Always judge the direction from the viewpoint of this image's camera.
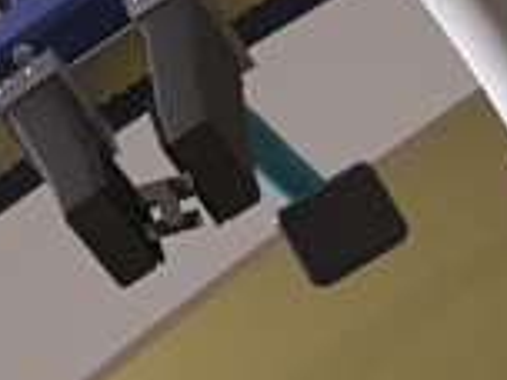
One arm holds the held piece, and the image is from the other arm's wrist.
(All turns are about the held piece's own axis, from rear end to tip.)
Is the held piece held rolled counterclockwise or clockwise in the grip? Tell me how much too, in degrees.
18° clockwise
